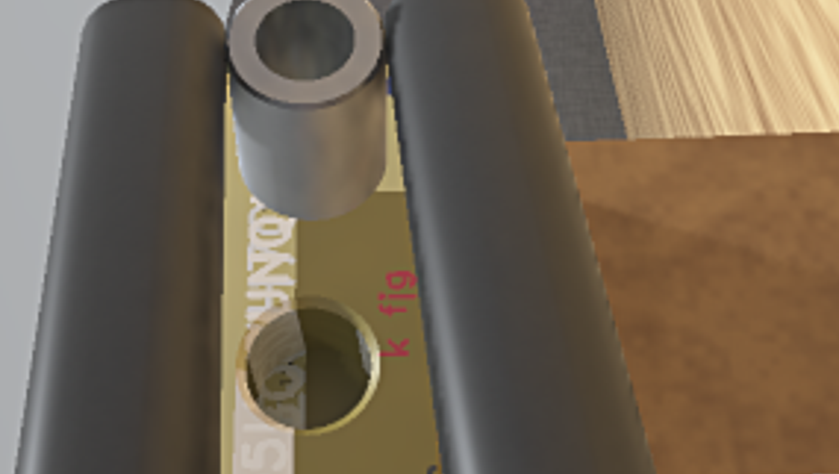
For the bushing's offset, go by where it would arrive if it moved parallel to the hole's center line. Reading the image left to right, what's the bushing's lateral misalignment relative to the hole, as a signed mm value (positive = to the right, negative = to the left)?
+5.1 mm
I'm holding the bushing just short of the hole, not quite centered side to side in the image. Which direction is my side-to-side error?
Rightward.
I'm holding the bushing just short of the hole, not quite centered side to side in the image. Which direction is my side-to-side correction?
Leftward.
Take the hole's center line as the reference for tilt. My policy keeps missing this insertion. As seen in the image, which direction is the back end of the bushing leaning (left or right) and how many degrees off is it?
Right, 4 degrees
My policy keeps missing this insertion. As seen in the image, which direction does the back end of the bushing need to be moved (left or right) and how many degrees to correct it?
Left, 4 degrees
